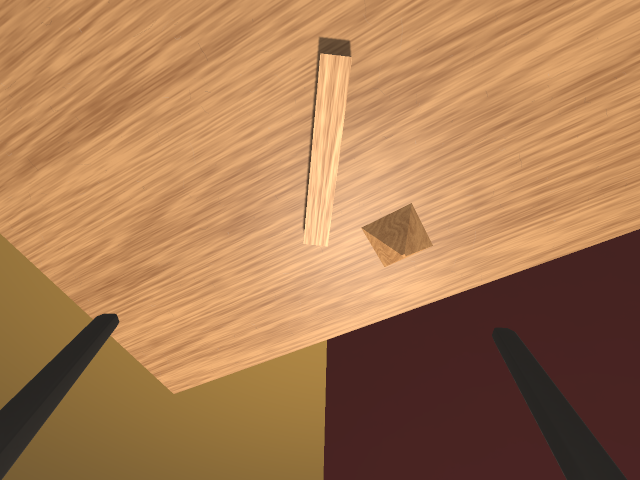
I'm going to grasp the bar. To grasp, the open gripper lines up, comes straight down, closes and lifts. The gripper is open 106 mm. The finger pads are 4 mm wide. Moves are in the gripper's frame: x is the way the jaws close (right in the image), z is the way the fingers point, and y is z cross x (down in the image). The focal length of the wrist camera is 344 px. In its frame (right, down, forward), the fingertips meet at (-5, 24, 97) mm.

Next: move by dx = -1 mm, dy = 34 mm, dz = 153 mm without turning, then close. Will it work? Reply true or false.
true
